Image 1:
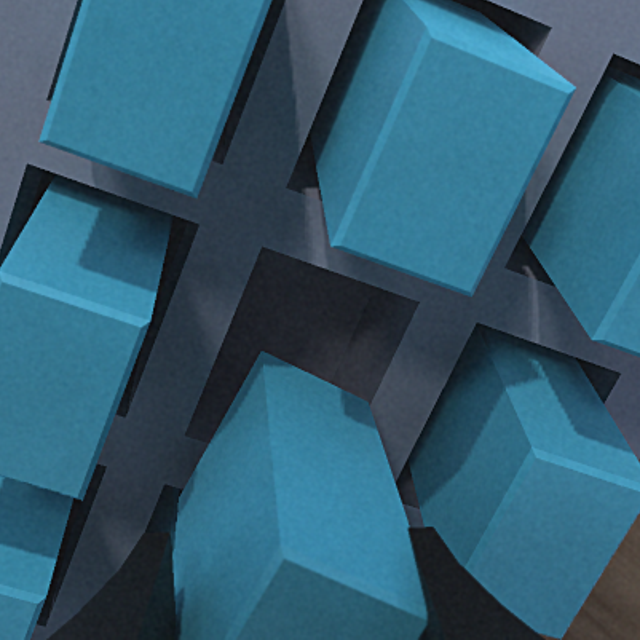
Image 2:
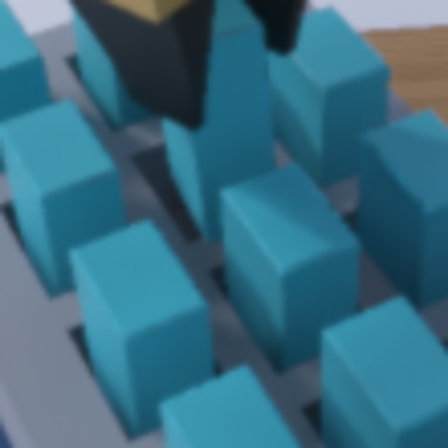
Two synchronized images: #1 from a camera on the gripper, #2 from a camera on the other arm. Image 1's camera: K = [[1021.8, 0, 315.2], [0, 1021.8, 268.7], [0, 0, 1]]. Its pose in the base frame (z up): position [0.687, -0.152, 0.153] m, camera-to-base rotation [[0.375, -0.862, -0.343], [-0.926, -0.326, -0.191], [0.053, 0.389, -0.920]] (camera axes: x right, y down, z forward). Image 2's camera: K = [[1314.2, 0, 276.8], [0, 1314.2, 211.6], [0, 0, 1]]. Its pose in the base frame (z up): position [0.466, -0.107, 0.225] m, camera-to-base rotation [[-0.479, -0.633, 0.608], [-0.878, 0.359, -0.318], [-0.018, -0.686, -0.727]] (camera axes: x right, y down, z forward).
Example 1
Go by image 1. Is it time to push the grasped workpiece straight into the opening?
No. Tilt the grasped workpiece's tail end 2.1 degrees left and 6.4 degrees away from the camera, pivoting on its leading end. Turn it 7.2 degrees counterclockwise, as seen from its tail end. Move the grasped workpiece 3.7 mm right and 8.9 mm toward the camera. Then guide it straight in.

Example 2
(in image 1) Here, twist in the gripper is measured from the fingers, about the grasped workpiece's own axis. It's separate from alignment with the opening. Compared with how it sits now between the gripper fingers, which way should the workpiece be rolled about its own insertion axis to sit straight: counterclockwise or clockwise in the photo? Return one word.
counterclockwise

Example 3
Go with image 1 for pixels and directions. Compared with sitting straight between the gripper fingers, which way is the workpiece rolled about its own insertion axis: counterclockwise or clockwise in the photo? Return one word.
clockwise
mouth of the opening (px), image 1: [299, 370]
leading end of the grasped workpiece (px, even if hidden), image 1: [272, 447]
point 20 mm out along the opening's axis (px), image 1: [306, 462]
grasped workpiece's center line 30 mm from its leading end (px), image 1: [287, 590]
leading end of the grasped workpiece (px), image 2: [226, 200]
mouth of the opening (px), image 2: [203, 180]
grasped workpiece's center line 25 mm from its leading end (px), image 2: [211, 93]
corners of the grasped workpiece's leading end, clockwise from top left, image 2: [176, 179], [241, 160], [278, 222], [210, 243]
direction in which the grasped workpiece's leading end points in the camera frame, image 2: [0.08, 0.75, 0.66]
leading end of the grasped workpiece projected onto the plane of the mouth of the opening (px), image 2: [227, 211]
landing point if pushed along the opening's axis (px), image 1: [272, 434]
